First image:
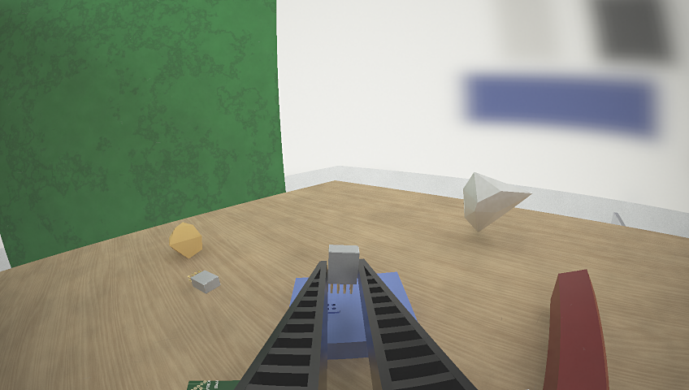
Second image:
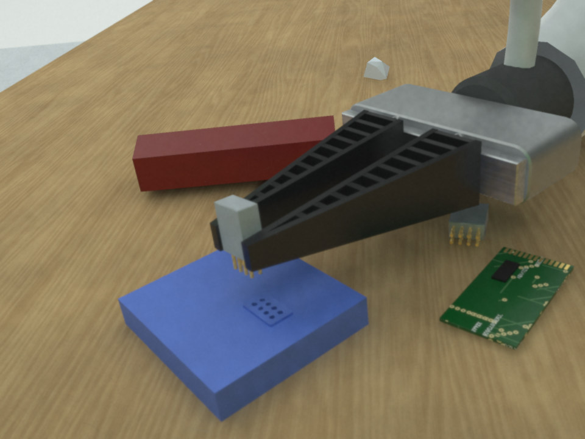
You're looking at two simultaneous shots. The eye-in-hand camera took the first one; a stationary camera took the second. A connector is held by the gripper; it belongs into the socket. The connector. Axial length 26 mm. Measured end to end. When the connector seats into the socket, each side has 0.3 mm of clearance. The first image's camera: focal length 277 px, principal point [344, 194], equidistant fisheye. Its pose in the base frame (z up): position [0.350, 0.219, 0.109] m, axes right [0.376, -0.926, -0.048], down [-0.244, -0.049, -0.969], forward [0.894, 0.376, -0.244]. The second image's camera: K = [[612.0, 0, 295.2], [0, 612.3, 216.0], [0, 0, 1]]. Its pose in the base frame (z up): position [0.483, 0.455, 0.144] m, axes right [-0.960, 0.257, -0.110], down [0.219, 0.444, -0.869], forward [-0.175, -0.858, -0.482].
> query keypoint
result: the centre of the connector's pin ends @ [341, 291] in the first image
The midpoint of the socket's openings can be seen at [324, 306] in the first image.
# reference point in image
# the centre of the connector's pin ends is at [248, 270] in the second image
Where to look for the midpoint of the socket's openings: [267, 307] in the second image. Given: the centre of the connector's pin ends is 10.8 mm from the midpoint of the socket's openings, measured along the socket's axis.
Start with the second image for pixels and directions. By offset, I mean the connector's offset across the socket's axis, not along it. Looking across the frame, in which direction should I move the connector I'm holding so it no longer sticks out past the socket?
To the right.

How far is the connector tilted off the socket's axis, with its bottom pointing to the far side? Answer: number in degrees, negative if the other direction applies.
-6.6

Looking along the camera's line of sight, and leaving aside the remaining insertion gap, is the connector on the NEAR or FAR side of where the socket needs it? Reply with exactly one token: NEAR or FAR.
FAR

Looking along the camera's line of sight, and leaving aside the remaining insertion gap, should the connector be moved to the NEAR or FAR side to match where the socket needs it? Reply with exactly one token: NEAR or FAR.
NEAR

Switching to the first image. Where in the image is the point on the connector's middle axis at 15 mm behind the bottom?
[342, 267]

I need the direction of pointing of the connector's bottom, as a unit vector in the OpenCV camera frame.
[-0.06, 0.96, 0.29]

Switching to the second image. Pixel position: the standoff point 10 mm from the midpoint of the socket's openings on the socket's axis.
[263, 284]

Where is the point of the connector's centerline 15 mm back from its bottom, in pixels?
[240, 232]

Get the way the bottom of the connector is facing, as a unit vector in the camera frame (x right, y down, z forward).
[0.14, 0.91, 0.38]

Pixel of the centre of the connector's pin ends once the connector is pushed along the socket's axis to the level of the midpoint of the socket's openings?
[252, 295]

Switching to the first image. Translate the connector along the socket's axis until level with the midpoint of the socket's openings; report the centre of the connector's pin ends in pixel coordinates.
[342, 306]
